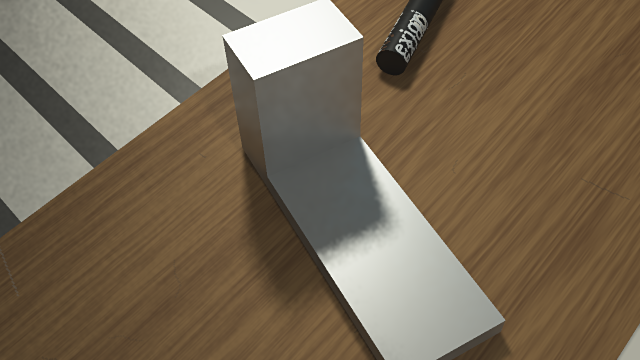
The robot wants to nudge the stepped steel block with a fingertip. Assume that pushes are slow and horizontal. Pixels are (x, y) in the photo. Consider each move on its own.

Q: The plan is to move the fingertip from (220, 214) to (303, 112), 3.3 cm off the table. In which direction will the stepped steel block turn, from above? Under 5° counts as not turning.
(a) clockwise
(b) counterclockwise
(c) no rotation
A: a

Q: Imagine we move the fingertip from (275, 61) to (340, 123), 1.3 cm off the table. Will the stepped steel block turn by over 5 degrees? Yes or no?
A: Yes

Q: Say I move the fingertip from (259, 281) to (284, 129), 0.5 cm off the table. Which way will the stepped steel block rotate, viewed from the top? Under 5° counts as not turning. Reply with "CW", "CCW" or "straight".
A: CW

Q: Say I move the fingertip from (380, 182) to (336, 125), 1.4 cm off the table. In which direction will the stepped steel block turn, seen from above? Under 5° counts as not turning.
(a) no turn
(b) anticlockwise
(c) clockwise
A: b

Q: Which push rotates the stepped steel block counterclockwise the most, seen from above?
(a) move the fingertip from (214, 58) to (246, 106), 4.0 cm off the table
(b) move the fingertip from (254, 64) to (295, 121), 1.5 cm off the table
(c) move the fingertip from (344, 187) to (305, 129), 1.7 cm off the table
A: (a)

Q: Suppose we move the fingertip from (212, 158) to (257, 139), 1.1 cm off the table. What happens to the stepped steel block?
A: It slides, and turns clockwise by about 10° (seen from above).

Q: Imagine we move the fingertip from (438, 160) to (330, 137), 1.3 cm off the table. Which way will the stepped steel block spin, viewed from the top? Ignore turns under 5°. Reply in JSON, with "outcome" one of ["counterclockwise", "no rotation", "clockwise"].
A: {"outcome": "counterclockwise"}

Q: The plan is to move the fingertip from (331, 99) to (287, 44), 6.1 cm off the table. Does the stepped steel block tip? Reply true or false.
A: false

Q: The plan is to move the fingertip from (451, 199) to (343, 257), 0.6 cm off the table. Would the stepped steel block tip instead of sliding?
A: No.
